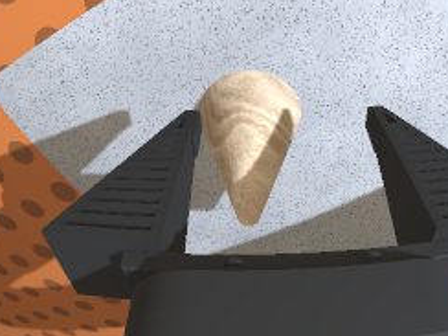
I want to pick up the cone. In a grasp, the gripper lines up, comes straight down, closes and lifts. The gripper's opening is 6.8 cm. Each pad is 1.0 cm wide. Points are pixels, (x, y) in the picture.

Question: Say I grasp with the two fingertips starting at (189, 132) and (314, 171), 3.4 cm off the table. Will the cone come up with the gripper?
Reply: Yes
